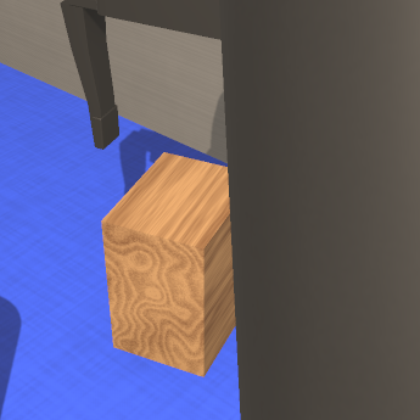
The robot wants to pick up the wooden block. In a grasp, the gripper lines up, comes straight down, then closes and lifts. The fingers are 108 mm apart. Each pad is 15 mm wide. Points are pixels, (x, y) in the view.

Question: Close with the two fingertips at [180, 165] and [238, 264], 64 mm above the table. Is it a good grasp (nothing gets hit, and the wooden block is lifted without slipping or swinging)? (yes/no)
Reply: no
